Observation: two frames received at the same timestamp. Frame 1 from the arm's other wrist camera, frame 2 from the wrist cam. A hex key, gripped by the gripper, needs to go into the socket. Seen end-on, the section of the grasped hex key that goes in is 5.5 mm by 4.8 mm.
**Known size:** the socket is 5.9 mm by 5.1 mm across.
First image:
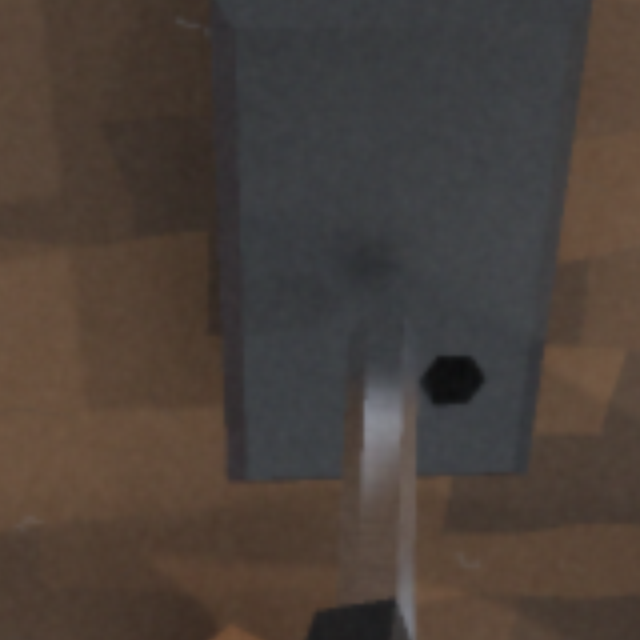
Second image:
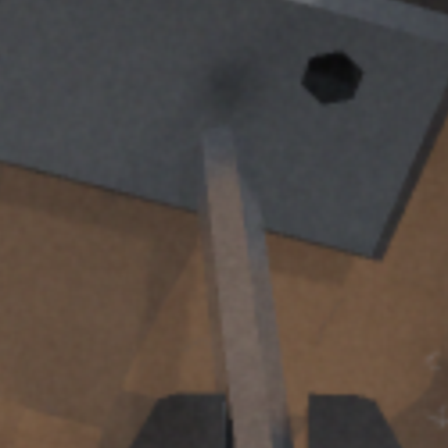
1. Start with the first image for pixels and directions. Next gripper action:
Tilt the hex key's back end 8 deg right and 8 deg toward the camera, pivoting on its tip. Twist it 2 deg counterclockwise, as seen from its back end. Shift the hex key 4.9 mm right and 9.4 mm away from the camera. Then push it straight in.
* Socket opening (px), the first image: (452, 380)
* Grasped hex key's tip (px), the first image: (383, 333)
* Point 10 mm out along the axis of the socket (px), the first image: (466, 454)
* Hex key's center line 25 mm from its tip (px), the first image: (375, 583)
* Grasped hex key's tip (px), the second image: (221, 145)
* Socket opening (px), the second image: (332, 78)
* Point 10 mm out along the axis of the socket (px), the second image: (331, 138)
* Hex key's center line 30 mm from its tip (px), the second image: (251, 397)
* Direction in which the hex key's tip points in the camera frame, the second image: [-0.07, -0.81, 0.58]
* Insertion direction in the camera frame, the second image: [0.06, -0.72, 0.69]
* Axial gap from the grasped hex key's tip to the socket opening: 4.9 mm
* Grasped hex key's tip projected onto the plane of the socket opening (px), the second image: (224, 115)
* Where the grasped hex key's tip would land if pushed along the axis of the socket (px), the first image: (378, 298)

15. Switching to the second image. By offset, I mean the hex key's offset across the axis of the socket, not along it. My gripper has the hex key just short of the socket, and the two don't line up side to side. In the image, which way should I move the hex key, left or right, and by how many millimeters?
Right, 9.7 mm

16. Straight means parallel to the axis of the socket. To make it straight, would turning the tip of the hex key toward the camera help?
No

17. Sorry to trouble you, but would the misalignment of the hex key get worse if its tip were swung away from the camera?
No
